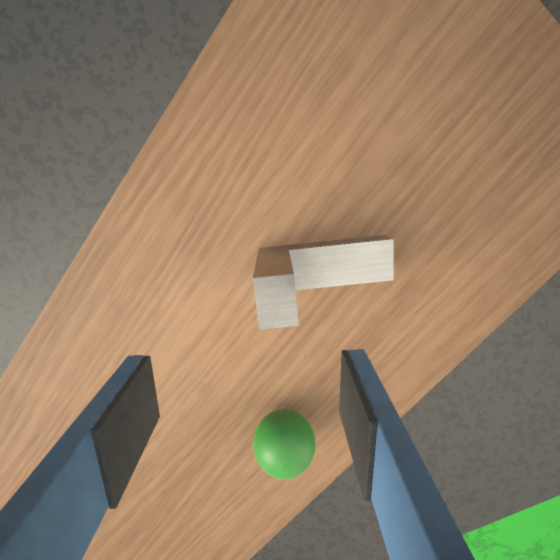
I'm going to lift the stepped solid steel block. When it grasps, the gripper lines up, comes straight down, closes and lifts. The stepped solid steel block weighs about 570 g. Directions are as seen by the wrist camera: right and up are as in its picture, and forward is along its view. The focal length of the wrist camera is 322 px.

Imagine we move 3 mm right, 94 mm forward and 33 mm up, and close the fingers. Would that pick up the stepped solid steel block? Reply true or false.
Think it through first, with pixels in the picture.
Open fingertips: (219, 282) and (316, 279)
Their height above the table: 33 mm
Way in: clear.
The fingers overlap it by 39 mm from their tips.
Width at the pads: 20 mm
Once gripped, the pads press on it head-on.
Weight: about 570 g
Center of mass: (306, 272), 20 mm horizontally from the middle of where it's gripped
The pads can hold that.
Answer: true
